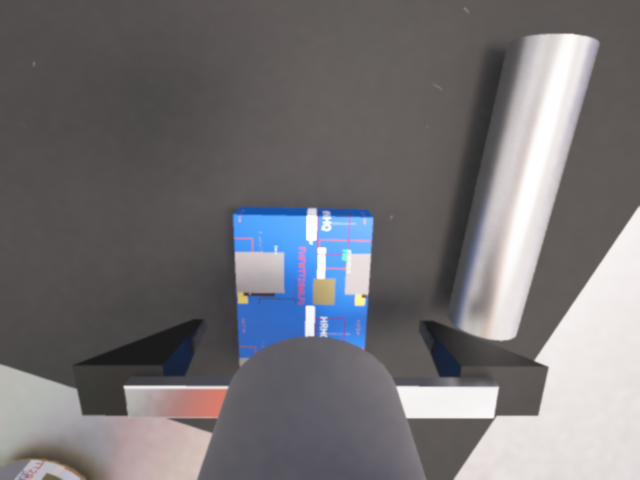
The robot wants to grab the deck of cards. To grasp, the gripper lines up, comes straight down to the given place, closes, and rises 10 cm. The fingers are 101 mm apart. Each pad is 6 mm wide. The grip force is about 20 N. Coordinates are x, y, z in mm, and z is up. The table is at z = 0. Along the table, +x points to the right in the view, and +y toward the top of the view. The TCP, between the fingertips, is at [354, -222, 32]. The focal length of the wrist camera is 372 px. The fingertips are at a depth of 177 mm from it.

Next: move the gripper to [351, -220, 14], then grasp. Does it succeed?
Yes.
